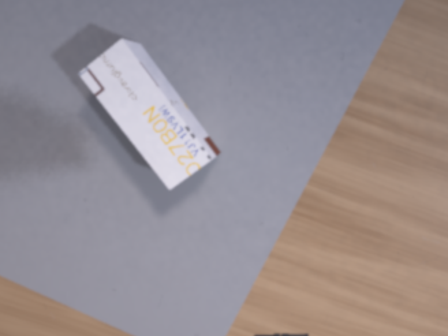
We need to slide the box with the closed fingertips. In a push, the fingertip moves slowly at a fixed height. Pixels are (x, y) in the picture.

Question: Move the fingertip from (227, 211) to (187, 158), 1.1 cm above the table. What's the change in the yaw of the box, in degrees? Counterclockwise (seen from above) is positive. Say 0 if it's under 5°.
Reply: 0
